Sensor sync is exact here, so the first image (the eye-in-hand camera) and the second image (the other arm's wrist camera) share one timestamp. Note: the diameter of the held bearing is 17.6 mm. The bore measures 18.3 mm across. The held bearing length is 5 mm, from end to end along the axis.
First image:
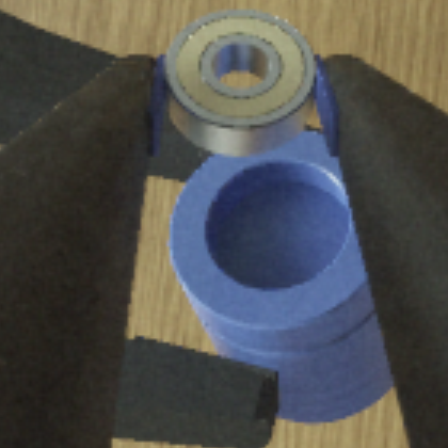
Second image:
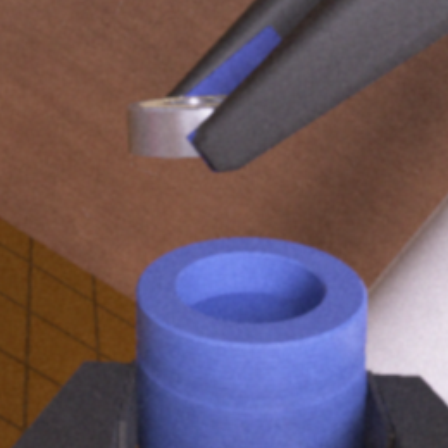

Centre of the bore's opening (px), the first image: (277, 221)
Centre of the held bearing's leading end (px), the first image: (239, 93)
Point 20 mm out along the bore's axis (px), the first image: (244, 131)
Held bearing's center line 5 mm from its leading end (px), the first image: (240, 67)
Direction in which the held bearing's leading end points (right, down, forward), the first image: [0.00, 0.67, 0.74]
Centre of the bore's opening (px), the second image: (250, 285)
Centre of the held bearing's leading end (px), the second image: (201, 147)
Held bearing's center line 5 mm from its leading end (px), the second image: (198, 105)
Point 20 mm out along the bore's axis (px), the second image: (251, 129)
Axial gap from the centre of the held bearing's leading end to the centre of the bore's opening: 19 mm
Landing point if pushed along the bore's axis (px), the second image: (201, 294)
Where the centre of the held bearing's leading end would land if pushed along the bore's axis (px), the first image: (270, 178)

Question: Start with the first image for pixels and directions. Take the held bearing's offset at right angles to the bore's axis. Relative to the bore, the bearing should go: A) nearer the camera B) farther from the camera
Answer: A

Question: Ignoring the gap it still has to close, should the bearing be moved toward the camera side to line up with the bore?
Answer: Yes

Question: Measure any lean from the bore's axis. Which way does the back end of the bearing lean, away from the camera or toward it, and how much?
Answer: Toward the camera, 4 degrees.

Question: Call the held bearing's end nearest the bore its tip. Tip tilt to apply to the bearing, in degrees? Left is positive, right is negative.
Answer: -13°

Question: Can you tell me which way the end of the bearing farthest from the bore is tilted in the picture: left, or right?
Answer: Right

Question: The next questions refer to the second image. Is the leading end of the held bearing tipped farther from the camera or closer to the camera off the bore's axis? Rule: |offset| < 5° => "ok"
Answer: Closer

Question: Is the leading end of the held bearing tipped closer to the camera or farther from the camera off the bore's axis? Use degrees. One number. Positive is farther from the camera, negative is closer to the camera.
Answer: -13
